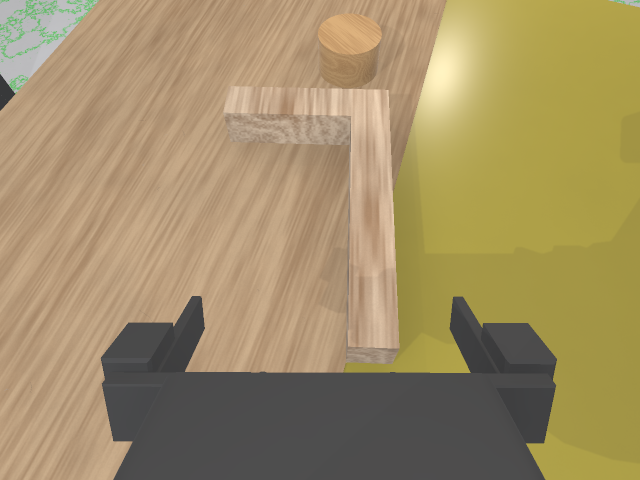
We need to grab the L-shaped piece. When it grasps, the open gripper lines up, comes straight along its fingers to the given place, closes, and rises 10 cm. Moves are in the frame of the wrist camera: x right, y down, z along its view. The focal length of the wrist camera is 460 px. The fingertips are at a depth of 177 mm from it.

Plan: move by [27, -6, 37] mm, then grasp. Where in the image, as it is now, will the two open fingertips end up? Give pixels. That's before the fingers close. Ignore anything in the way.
[281, 287] and [486, 287]

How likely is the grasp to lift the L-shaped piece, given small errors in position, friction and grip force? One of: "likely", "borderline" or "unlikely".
unlikely

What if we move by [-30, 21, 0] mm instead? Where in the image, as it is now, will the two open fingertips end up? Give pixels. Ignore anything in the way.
[126, 366] and [373, 367]

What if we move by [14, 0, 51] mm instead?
[258, 296] and [450, 296]

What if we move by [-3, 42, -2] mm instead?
[194, 423] and [444, 424]

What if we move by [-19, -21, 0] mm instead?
[152, 257] and [400, 257]

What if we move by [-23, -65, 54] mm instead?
[185, 166] and [374, 166]

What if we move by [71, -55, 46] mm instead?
[374, 185] and [572, 184]

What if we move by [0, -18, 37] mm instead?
[223, 260] and [428, 260]
